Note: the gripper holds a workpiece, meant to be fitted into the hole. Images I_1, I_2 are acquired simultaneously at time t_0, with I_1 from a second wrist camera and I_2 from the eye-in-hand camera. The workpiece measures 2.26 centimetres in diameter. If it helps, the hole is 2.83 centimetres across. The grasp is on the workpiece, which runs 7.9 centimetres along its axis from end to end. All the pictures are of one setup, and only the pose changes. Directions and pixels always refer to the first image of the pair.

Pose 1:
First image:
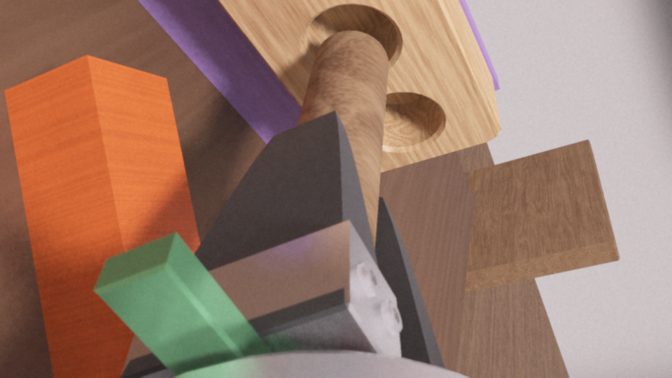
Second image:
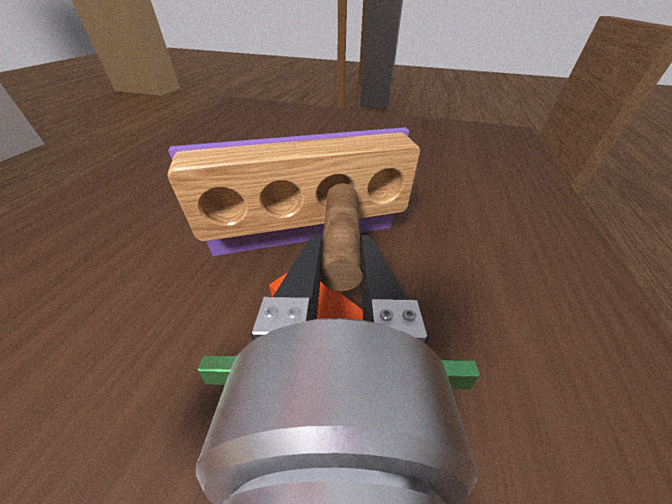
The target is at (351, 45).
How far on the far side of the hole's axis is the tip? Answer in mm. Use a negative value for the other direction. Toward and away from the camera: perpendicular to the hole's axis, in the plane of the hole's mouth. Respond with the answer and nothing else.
4.1

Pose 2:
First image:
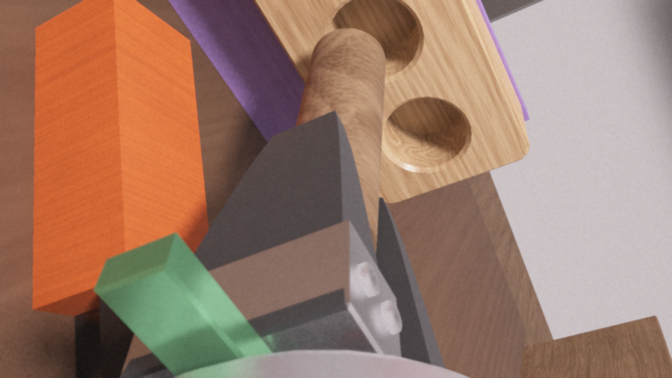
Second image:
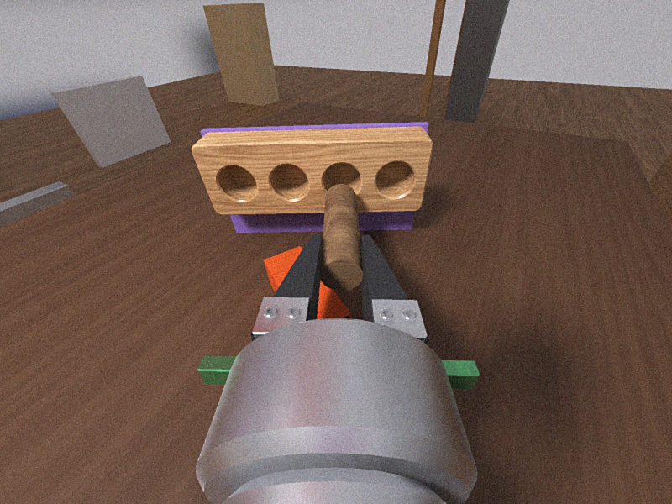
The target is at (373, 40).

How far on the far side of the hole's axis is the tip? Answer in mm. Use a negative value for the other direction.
3.5

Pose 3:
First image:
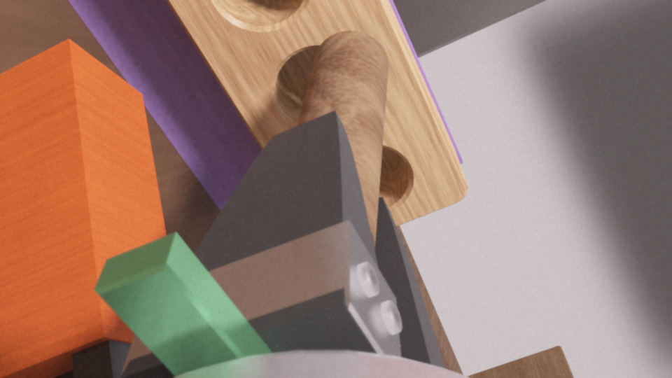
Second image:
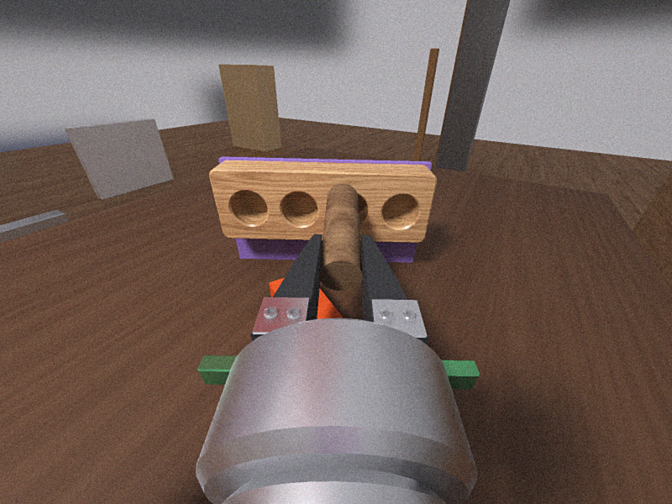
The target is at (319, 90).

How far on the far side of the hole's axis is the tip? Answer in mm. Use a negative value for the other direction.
-10.6

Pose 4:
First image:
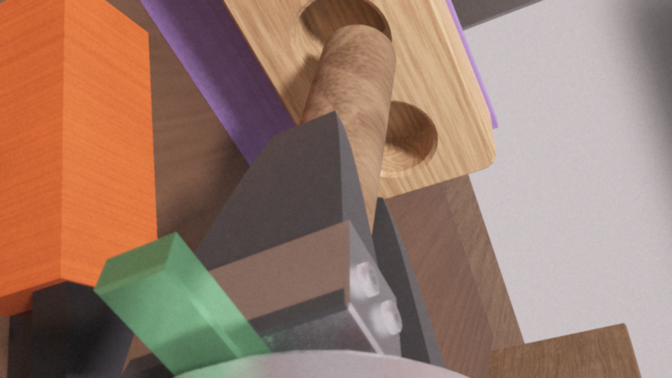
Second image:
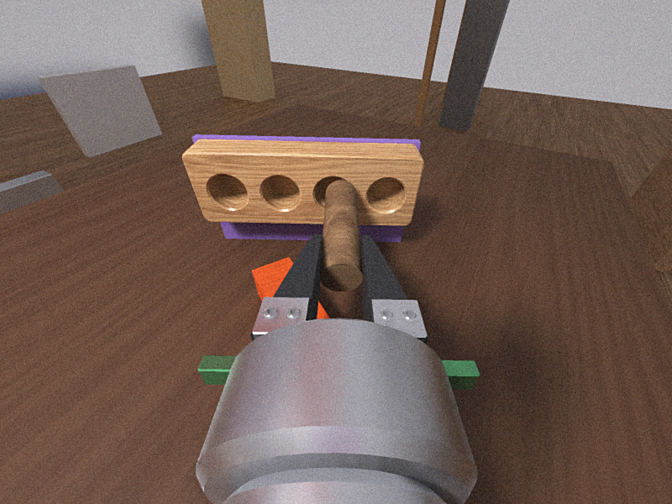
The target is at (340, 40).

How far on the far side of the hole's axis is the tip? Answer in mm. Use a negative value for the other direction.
2.6
